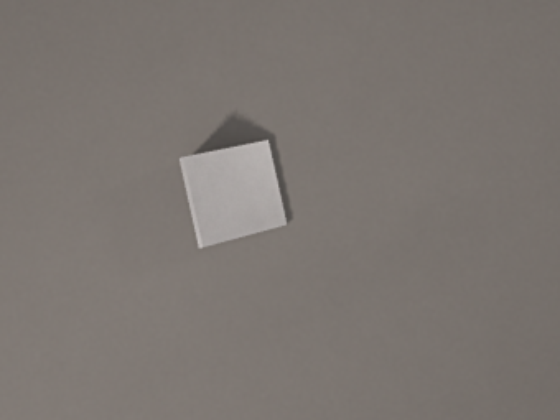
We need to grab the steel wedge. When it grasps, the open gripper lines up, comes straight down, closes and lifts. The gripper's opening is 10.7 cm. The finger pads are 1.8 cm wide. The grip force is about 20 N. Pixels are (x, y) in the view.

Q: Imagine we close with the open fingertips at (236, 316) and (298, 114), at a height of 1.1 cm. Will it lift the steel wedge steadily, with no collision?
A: No.
